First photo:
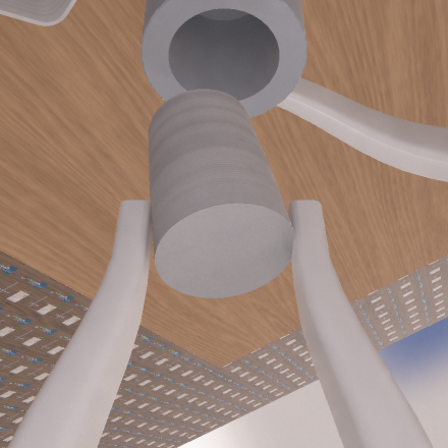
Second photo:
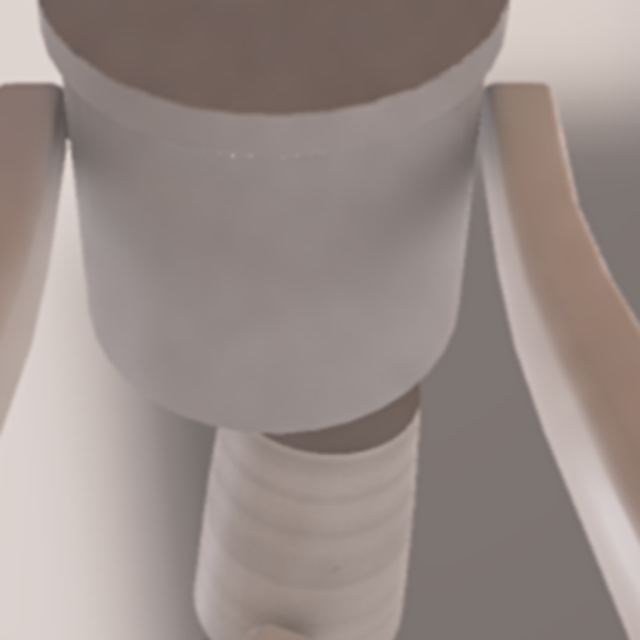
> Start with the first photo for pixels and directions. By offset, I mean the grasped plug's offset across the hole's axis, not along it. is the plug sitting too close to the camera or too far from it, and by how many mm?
too far from the camera, 4.9 mm

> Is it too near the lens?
No

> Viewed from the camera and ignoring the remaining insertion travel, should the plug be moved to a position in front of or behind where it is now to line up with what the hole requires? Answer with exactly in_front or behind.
in_front

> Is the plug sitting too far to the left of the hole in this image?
Yes

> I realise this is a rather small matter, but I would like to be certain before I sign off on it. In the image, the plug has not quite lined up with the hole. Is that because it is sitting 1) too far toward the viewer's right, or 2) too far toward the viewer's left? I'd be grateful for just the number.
2

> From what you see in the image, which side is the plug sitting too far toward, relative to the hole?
The left

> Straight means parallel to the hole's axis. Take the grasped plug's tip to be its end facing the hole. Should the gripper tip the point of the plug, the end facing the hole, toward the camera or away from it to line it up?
Toward the camera

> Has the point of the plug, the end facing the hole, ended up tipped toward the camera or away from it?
Away from it

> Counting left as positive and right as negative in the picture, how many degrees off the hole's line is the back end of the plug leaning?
-9°

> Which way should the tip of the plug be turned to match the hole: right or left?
Right
